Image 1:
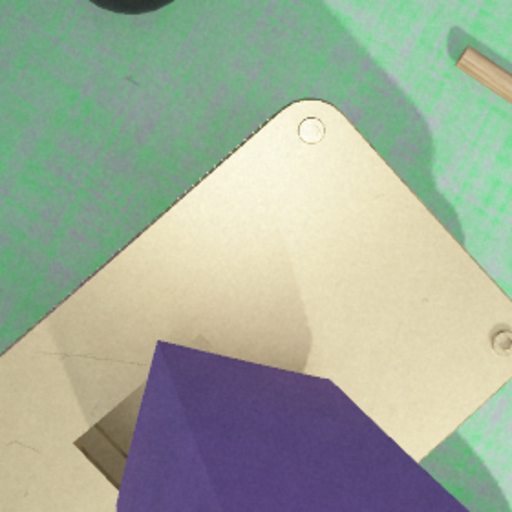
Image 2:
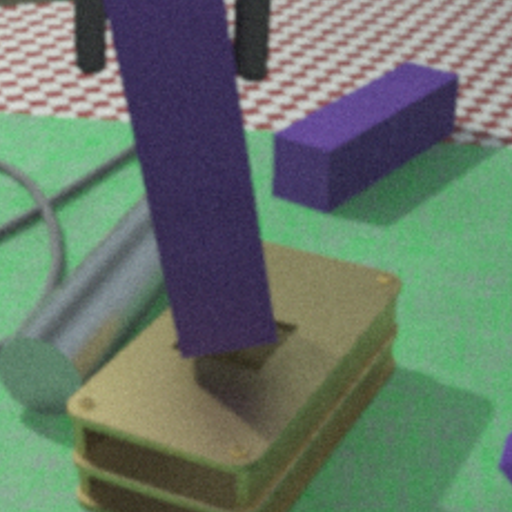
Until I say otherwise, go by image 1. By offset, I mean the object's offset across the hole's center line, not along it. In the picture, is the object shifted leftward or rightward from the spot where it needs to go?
It's shifted rightward.
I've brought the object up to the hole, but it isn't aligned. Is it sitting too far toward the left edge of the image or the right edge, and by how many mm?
The right edge, 4 mm
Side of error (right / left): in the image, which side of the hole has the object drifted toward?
Right
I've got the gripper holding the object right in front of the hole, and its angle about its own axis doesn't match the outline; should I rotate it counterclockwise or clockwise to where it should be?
Rotate it 33° clockwise.
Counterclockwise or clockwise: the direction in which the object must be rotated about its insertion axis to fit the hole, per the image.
clockwise
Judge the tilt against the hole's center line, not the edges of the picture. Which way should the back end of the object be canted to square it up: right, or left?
It should be canted left.
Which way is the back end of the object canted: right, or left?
It's canted right.
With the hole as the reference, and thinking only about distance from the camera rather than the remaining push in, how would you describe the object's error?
Closer to the camera than the target
